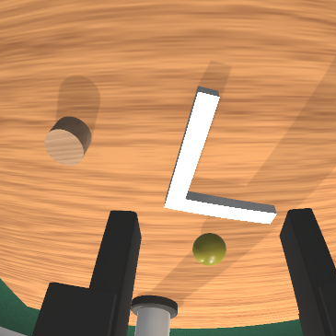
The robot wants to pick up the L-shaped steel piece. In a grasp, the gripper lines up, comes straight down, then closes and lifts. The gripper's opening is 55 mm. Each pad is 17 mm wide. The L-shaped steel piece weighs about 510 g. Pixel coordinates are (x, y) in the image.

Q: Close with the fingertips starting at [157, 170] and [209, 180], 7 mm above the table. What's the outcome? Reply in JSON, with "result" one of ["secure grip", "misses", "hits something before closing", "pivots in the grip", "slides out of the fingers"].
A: {"result": "secure grip"}
